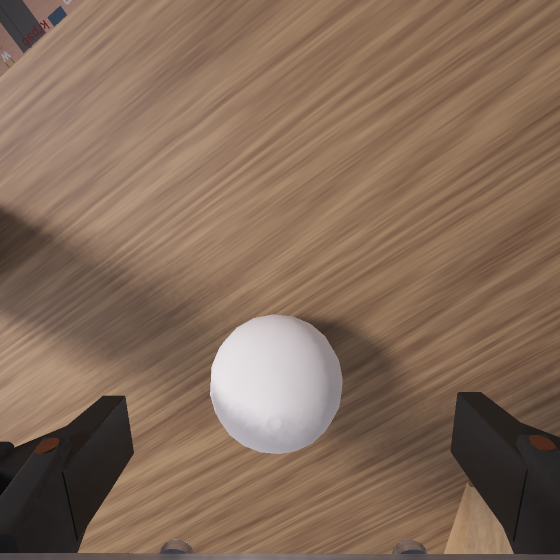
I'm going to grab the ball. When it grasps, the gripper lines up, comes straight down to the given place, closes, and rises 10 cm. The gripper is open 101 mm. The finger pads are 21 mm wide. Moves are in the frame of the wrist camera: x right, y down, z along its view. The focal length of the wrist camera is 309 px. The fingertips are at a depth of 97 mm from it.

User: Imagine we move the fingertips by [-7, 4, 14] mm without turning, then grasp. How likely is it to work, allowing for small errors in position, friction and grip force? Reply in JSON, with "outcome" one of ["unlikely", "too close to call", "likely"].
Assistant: {"outcome": "unlikely"}

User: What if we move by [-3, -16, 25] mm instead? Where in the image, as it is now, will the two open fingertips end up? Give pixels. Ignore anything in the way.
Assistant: [154, 356] and [410, 353]
